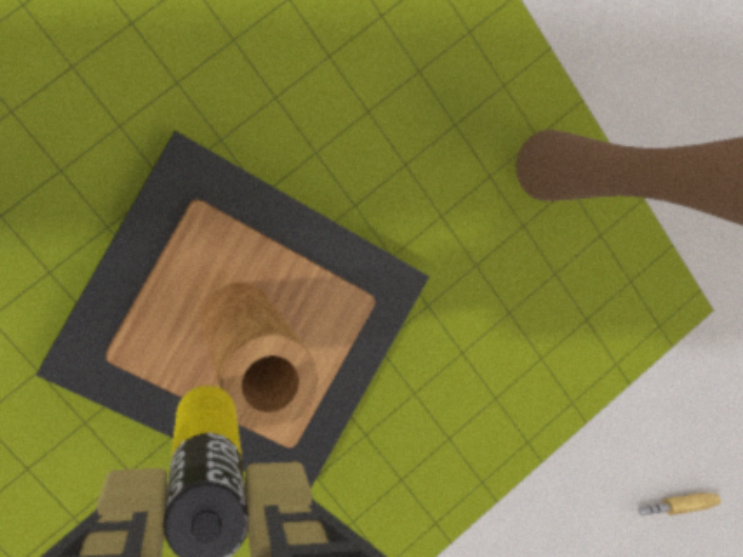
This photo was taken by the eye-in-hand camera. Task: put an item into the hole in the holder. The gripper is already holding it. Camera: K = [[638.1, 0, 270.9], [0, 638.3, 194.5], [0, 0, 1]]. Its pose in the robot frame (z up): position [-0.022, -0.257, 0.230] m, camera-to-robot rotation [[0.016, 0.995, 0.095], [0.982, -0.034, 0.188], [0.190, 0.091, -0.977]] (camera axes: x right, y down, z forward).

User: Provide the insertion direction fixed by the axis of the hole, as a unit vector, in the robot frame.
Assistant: [0.00, 0.00, -1.00]
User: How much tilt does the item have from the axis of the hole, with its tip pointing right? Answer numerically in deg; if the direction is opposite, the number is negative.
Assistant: +4
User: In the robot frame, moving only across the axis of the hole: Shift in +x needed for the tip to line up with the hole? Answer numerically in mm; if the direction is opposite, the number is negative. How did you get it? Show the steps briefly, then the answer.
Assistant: Move right ≈ 17.2 mm, along [-0.30, 0.96, 0.00]
Move away from the camera ≈ 0.2 mm, along [0.96, 0.30, 0.00]
x: 17.2 × -0.3 + 0.2 × 0.96 = -5.0 mm
Final answer: -5.0
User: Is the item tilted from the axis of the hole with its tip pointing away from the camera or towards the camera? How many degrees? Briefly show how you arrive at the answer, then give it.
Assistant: If it were straight, the item would be seen about 25° from end-on
It's seen about 20° from end-on
Its rear end leans 25 - 20 = 5° towards the camera, so its tip points away from the camera
Final answer: Away, 5°
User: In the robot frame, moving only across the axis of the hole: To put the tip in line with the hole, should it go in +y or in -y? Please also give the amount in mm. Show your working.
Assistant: Move right ≈ 17.2 mm, along [-0.30, 0.96, 0.00]
Move away from the camera ≈ 0.2 mm, along [0.96, 0.30, 0.00]
y: 17.2 × 0.96 + 0.2 × 0.3 = 16.6 mm
Final answer: +y, 16.6 mm
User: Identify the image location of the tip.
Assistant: (206, 413)
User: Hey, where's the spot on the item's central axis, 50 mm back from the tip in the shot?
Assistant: (206, 524)
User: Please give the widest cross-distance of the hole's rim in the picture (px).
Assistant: 60 px
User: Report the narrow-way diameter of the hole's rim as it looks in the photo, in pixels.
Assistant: 55 px
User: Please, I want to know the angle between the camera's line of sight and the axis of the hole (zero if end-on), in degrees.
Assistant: 24°
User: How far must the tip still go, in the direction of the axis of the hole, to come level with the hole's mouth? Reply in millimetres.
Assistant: 2.8 mm
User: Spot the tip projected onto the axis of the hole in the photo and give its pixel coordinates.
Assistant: (272, 388)
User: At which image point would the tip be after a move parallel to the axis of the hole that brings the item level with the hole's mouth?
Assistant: (205, 408)
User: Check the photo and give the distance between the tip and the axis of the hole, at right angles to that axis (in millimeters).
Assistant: 17.2 mm
